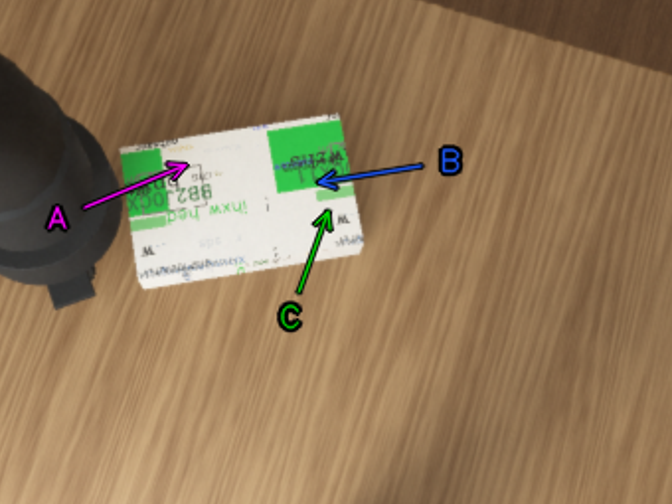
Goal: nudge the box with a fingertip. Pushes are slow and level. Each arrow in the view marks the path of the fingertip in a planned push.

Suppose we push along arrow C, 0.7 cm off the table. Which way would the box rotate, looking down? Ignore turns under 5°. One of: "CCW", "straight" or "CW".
CCW

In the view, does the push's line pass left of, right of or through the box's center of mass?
Right of it

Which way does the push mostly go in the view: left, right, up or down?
up

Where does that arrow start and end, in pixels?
From [298, 292] to [328, 212]
